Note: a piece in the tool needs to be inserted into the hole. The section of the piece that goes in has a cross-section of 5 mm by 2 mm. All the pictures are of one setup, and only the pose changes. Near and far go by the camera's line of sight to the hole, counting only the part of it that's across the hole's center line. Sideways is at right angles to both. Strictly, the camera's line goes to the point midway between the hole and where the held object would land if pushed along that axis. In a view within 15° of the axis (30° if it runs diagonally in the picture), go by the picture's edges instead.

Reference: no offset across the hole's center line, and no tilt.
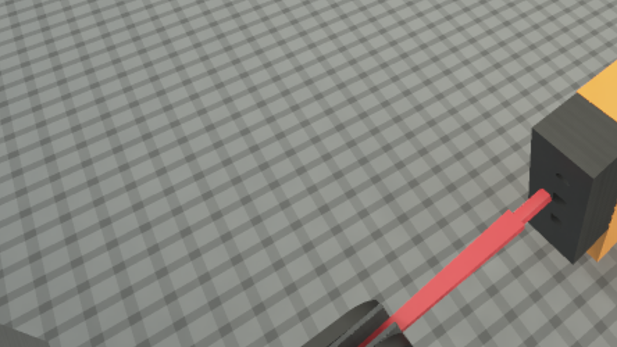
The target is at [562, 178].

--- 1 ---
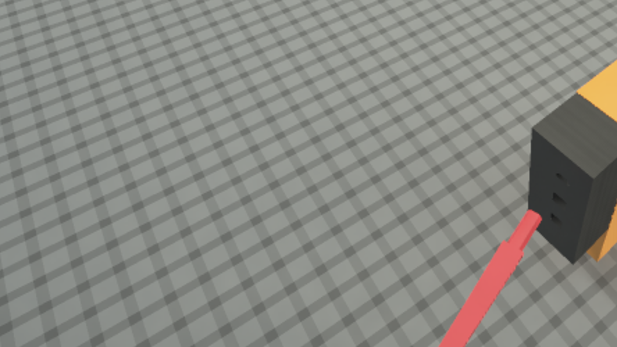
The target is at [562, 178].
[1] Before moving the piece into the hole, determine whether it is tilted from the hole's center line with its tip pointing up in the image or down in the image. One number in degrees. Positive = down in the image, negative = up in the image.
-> -15
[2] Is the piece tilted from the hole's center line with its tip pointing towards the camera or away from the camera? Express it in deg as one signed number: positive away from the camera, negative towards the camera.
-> +5
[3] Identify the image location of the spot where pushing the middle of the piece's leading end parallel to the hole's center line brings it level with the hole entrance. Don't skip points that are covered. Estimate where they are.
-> [568, 183]

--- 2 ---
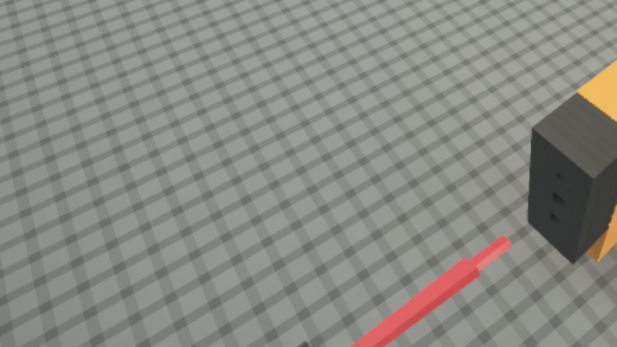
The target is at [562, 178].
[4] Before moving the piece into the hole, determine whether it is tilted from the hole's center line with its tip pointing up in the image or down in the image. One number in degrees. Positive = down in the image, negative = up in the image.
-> +4
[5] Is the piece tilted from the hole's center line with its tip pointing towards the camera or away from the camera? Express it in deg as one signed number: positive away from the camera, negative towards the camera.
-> +3
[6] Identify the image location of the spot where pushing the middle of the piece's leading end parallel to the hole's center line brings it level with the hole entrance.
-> [566, 186]

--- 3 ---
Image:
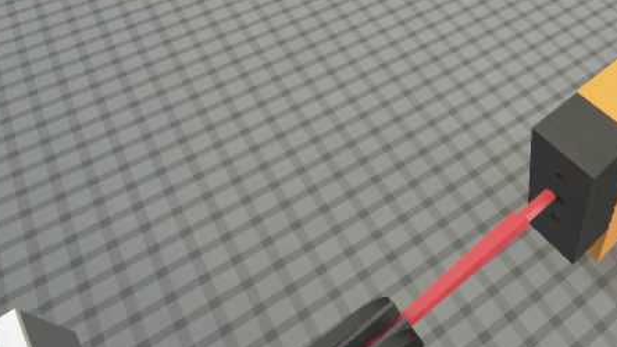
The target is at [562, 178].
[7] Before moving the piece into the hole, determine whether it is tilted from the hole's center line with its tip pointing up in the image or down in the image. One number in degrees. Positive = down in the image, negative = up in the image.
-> 0
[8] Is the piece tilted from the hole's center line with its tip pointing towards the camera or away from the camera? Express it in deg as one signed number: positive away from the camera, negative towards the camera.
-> 0
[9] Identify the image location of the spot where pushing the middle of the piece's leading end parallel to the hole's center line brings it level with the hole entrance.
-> [560, 183]

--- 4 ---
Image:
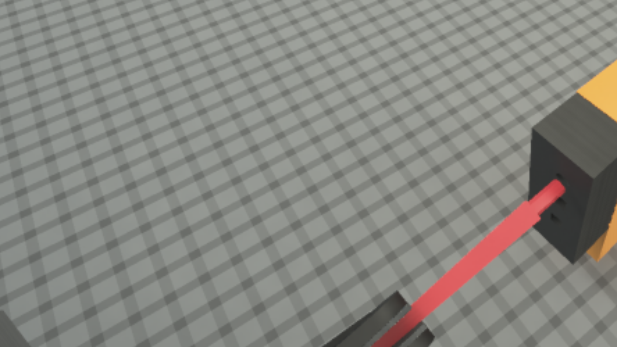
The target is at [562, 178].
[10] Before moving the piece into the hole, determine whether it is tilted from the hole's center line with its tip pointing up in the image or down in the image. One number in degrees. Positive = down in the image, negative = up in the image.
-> 0
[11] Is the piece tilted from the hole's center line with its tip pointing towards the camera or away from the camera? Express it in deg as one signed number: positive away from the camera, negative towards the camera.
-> 0
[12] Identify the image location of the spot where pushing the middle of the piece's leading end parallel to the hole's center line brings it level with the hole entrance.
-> [565, 181]

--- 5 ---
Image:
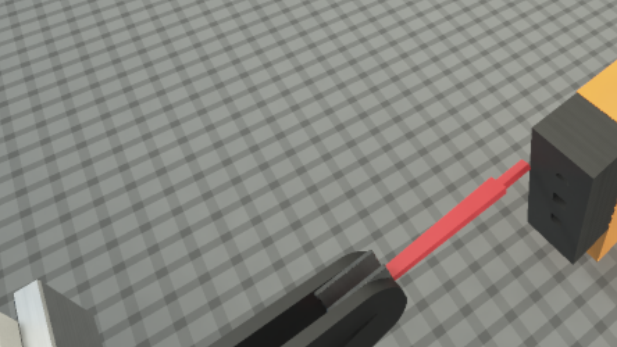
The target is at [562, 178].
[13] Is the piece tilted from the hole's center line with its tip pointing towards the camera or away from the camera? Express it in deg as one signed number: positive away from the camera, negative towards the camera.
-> +7
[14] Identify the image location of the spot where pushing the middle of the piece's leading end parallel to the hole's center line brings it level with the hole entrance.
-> [528, 160]

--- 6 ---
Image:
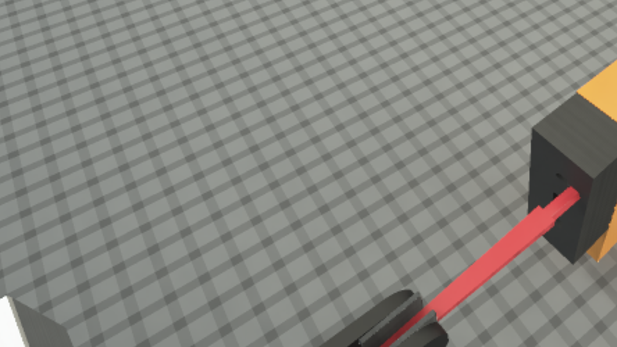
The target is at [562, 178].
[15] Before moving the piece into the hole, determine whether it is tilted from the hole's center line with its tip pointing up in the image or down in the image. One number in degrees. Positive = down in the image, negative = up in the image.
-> +1
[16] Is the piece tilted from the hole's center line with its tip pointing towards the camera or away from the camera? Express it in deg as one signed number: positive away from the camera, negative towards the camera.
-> +4
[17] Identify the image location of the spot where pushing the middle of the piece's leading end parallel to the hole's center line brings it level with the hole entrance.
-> [574, 191]

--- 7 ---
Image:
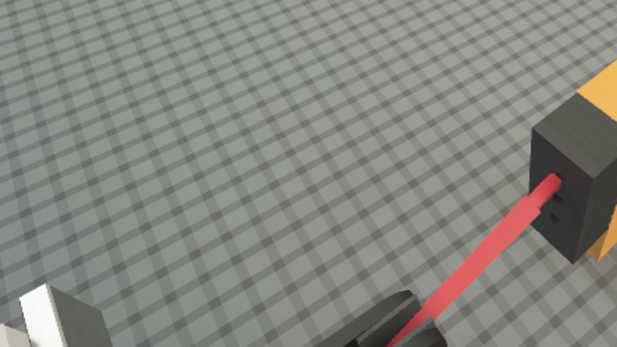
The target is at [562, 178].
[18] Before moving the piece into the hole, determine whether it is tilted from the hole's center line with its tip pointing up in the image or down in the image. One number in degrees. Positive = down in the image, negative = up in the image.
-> -5
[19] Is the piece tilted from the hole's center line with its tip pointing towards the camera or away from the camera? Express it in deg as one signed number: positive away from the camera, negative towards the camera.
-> +2
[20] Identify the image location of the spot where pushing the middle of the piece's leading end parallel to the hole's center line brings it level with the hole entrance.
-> [557, 177]
